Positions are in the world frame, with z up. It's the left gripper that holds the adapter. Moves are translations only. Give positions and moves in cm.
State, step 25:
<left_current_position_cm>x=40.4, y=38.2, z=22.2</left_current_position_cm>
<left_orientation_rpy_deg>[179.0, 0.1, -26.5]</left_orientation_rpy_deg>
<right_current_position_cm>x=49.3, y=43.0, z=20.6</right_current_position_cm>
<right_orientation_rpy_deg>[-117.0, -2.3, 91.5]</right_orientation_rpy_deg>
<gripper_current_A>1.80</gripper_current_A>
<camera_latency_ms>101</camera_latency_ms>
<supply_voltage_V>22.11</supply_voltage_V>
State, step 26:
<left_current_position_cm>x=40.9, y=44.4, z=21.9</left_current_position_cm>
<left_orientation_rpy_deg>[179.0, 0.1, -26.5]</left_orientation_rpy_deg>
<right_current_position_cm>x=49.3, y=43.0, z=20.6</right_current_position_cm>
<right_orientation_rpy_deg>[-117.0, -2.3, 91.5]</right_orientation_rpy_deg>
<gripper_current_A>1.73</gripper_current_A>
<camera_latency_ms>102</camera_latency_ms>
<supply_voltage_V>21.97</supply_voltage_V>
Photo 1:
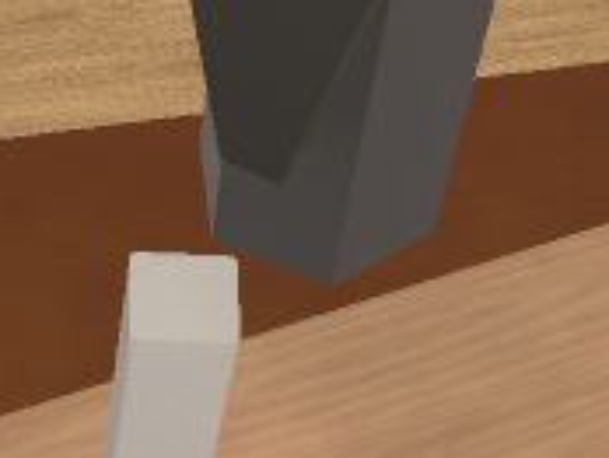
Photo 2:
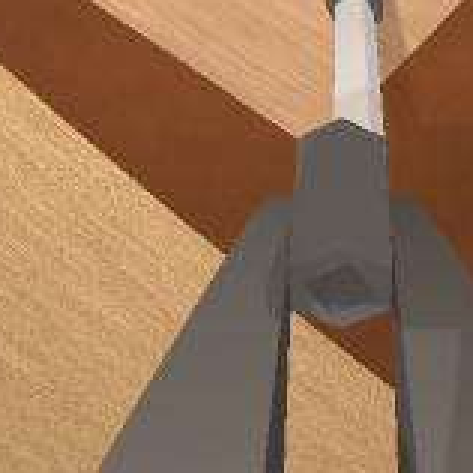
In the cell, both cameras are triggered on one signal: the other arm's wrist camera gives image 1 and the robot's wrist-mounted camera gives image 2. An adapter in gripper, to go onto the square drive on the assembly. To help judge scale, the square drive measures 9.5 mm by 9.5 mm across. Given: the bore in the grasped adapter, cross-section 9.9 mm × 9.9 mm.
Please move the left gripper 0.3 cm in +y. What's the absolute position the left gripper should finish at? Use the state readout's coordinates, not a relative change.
x=40.9, y=44.7, z=21.9
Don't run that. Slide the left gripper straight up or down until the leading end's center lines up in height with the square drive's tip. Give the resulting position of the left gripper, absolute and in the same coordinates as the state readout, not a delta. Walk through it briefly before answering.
Now at x=40.9, y=44.4, z=21.9
Move by x=0.0, y=0.0, z=-1.4
x: 40.9 + 0.0 = 40.9
y: 44.4 + 0.0 = 44.4
z: 21.9 - 1.4 = 20.5
Answer: x=40.9, y=44.4, z=20.5
